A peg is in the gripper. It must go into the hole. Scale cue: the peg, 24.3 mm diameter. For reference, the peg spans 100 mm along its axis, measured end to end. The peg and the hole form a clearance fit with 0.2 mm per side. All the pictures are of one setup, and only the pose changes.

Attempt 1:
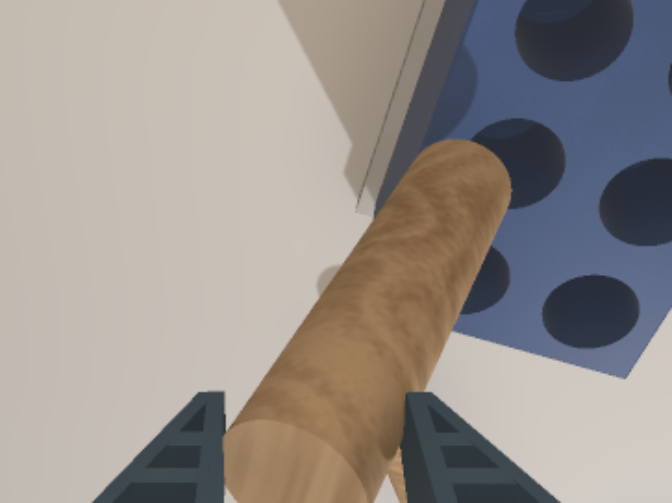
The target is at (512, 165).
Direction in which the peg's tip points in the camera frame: [0.42, -0.51, 0.75]
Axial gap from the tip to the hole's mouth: 12.1 mm

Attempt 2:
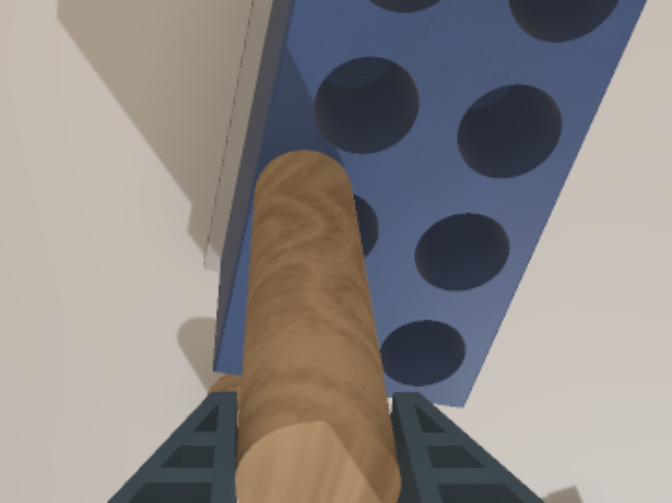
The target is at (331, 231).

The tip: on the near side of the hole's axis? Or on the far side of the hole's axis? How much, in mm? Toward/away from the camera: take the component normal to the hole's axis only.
13.2 mm to the near side
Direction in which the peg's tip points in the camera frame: [0.03, -0.50, 0.87]
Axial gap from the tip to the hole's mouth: 2.9 mm

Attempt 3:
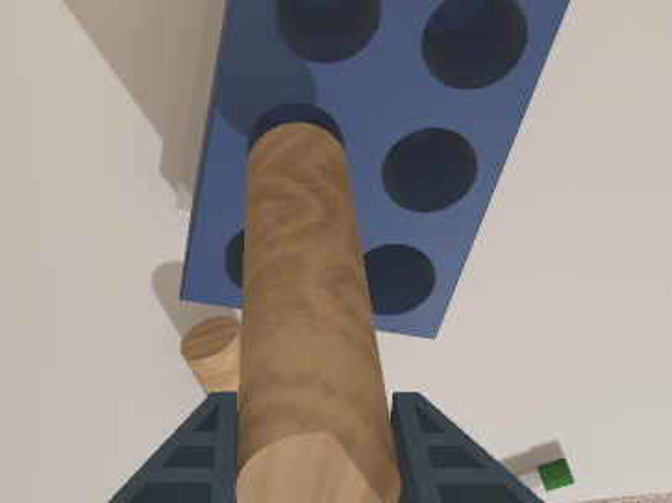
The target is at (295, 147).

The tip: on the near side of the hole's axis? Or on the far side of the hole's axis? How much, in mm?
0.0 mm
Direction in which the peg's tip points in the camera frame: [0.01, -0.57, 0.82]
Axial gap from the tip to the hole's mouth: 11.0 mm

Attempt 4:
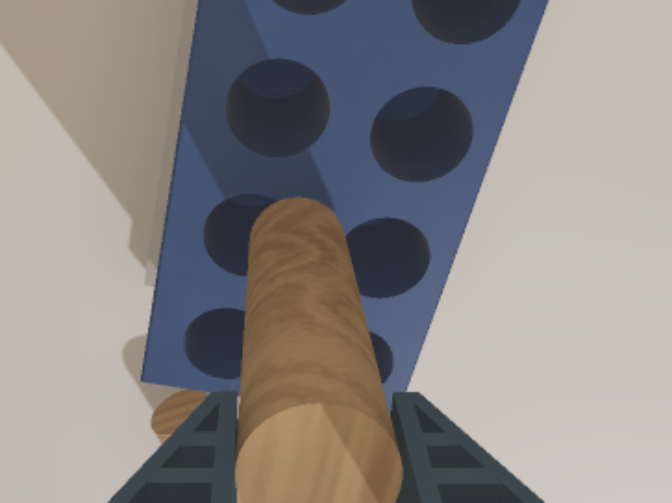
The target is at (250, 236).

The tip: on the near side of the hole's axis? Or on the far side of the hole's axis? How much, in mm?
0.4 mm to the near side
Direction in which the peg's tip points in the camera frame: [0.01, -0.37, 0.93]
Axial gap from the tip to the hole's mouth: 4.4 mm
